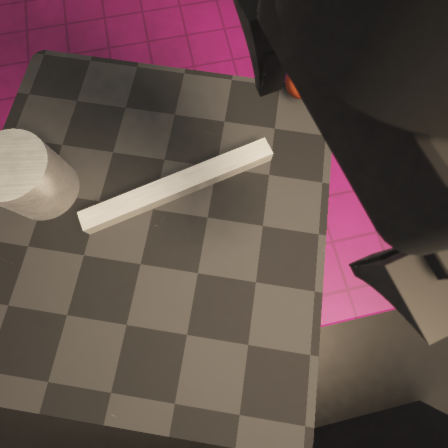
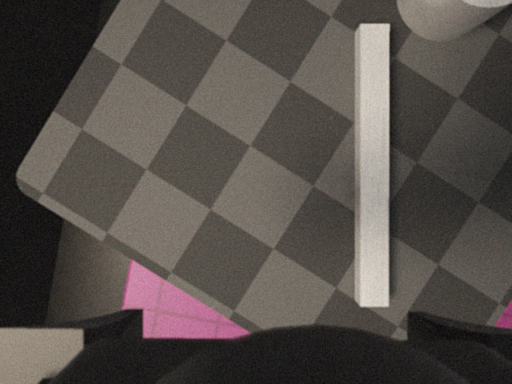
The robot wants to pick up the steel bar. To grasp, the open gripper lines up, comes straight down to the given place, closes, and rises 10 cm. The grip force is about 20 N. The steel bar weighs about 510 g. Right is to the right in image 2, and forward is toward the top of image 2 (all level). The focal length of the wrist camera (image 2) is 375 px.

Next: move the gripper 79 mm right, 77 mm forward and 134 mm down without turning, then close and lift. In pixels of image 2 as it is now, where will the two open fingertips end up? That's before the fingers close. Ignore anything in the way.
(300, 153) and (440, 155)

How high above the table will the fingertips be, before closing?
7 mm

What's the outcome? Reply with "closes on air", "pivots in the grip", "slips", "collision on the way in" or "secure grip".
secure grip

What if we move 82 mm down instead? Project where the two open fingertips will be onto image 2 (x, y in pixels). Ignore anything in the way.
(182, 272) and (352, 274)

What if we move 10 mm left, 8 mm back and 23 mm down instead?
(137, 321) and (365, 323)

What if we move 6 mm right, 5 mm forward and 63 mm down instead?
(187, 271) and (372, 273)
